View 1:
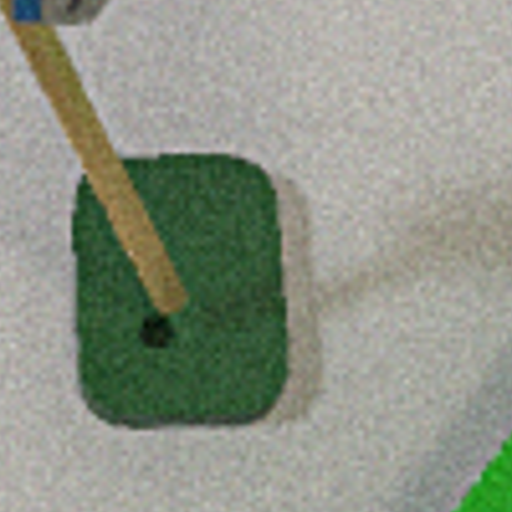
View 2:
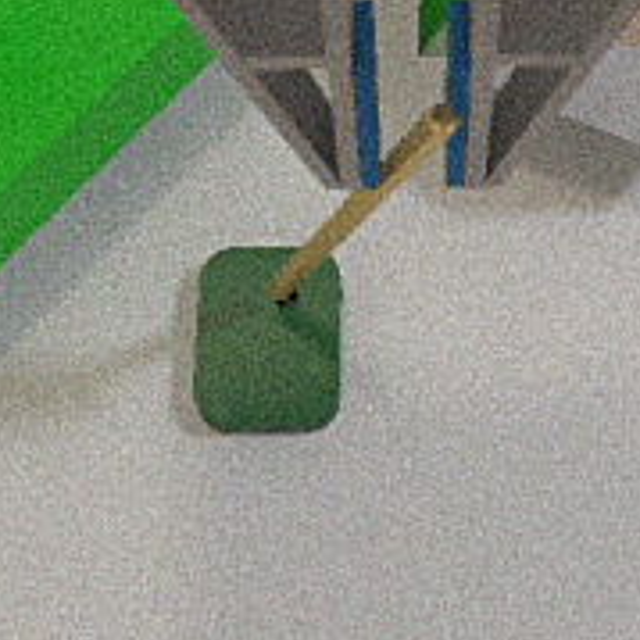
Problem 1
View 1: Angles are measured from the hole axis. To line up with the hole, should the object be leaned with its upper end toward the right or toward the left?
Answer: Its upper end should be leaned toward the right.
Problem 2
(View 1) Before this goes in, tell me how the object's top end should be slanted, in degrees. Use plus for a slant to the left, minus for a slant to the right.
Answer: -18°
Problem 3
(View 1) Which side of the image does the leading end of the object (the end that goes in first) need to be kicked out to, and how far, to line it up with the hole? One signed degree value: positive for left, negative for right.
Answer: 18°
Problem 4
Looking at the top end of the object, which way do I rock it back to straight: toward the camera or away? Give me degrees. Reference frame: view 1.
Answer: Toward the camera, 4°
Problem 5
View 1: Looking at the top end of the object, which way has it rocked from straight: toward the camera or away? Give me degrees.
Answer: Away from the camera, 4°
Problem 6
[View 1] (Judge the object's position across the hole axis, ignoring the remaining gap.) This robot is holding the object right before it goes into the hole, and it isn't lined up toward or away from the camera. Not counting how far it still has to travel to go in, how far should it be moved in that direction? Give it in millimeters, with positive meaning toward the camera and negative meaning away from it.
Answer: +1.3 mm
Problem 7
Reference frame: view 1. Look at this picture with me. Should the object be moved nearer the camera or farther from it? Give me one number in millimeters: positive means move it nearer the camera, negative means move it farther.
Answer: +1.3 mm
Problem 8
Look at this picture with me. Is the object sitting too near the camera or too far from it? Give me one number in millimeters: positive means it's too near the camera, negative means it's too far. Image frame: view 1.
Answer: -1.3 mm
